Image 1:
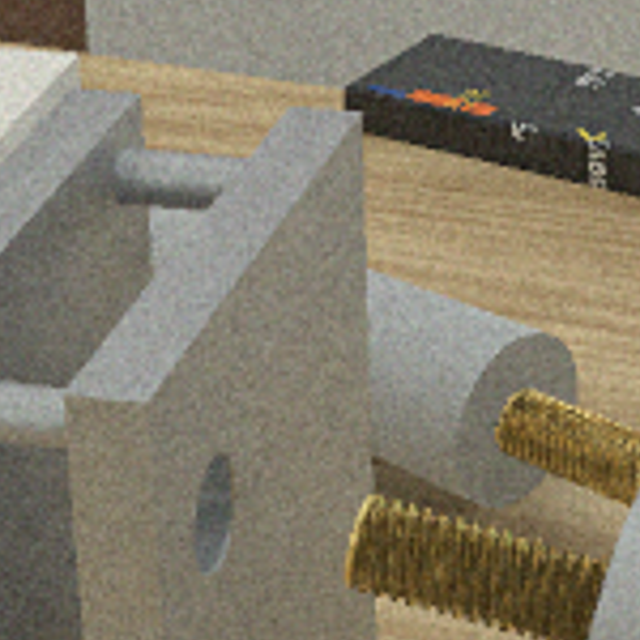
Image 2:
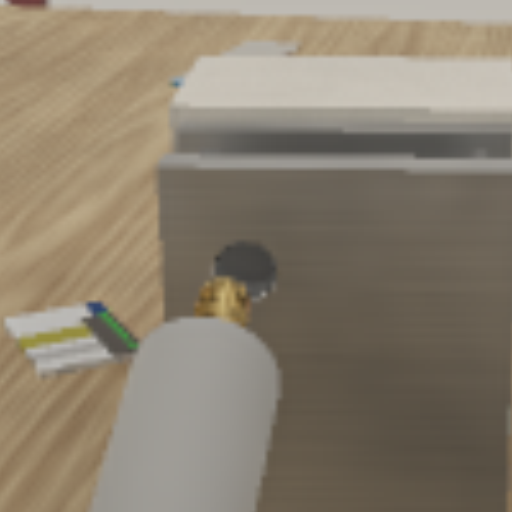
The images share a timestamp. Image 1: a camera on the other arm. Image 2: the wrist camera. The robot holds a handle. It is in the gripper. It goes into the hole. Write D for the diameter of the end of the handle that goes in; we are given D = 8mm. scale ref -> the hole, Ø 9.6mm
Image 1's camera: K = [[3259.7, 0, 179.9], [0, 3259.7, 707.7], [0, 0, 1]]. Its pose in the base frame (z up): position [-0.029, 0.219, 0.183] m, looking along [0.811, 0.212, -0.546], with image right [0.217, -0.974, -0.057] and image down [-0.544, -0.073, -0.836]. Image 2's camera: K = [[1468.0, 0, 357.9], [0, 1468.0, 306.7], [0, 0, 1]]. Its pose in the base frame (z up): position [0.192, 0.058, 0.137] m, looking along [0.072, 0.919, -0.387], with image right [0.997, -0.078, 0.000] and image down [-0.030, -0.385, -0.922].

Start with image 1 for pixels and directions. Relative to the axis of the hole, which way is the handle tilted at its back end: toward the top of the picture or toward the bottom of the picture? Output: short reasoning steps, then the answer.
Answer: Tip at (358, 540)
10 mm back along its center line: (480, 575)
If it were straight, that would be at (482, 556)
The difference has a component of 18.7 px toward the bottom of the picture
At about 12.94 px/mm, that's 18.7 / 12.94 = 1.4 mm
Its back end leans asin(1.4 / 10) = 8° that way, so its tip points toward the top of the picture
Final answer: down
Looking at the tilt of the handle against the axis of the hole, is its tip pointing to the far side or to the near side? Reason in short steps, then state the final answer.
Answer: If it were straight, the handle would be seen about 75° from end-on
It's seen about 79° from end-on
Its back end leans 79 - 75 = 4° to the far side, so its tip points to the near side
Final answer: near side
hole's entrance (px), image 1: (215, 514)
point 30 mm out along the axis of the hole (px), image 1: (583, 560)
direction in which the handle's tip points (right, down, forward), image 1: [-0.93, -0.28, 0.22]
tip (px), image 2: (225, 300)
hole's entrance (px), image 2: (245, 271)
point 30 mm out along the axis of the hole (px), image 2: (220, 350)
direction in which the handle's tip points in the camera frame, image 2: [0.05, -0.53, 0.85]
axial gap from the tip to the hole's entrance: 12.4 mm
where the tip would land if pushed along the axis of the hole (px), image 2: (235, 269)
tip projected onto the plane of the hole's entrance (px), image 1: (208, 522)
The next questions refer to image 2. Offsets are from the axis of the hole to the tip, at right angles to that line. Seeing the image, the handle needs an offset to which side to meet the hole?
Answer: The right
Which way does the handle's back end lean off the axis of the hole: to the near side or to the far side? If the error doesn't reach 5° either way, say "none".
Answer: far side
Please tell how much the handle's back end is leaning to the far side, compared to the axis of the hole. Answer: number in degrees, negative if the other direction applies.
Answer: +9
